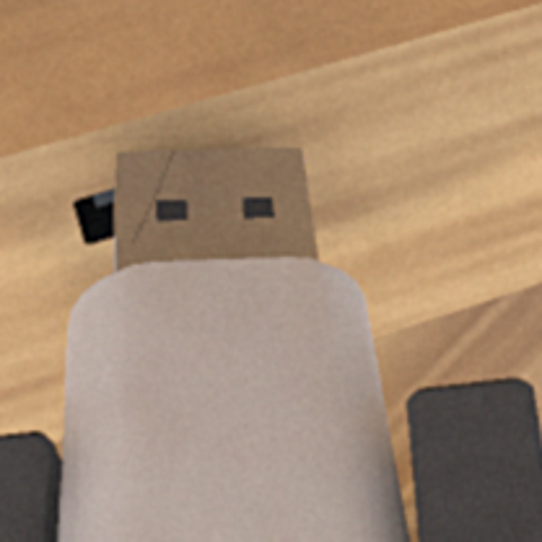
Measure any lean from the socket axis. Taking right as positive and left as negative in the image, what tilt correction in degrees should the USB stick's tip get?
-8°

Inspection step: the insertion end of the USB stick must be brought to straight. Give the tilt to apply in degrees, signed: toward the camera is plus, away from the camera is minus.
8°

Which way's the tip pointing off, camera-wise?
Away from the camera.

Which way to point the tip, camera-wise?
Toward the camera.

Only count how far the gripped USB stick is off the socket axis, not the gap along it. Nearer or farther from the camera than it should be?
nearer

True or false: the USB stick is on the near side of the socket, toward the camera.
True

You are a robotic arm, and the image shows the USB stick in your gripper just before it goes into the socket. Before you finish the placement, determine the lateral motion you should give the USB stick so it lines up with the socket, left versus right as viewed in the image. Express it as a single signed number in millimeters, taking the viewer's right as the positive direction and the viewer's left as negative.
-2.9 mm

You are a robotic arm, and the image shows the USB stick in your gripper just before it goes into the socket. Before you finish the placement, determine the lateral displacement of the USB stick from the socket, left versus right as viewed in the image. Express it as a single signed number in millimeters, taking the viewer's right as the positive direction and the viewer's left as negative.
+2.9 mm

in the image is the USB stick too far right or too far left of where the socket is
too far right

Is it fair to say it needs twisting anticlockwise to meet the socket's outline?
Yes

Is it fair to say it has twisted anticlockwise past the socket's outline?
No

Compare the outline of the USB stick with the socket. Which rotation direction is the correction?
Counterclockwise
